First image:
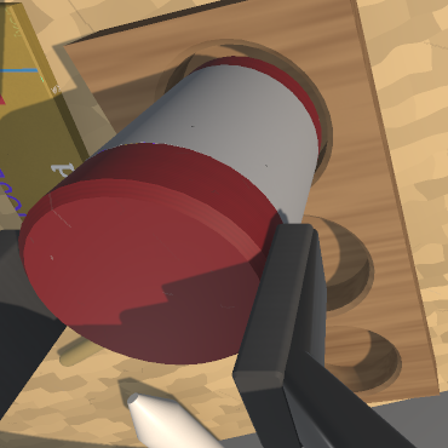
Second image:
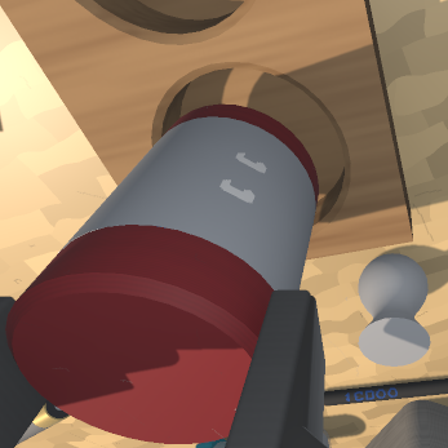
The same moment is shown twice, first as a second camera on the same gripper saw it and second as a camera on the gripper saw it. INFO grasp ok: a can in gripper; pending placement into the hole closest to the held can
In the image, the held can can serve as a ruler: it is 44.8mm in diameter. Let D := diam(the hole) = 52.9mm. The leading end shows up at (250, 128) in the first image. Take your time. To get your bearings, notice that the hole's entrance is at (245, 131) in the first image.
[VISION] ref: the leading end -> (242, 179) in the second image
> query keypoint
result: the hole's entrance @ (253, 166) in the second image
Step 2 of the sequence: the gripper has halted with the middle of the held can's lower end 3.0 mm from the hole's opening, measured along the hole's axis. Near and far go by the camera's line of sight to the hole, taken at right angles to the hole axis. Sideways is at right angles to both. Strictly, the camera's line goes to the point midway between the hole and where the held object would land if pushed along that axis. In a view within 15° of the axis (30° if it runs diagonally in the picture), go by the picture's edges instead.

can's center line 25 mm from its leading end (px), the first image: (227, 166)
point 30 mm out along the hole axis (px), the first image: (216, 178)
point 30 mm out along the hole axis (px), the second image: (227, 222)
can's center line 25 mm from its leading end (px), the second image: (219, 227)
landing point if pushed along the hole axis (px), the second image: (244, 175)
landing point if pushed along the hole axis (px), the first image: (253, 124)
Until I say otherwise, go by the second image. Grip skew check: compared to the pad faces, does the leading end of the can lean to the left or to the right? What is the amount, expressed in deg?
0°
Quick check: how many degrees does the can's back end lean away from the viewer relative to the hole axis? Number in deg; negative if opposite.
0
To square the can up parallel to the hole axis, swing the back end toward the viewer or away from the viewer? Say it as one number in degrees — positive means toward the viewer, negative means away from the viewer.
0
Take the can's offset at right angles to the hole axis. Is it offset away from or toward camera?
Away
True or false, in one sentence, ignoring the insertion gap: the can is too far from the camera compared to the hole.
True, it is too far from the camera.
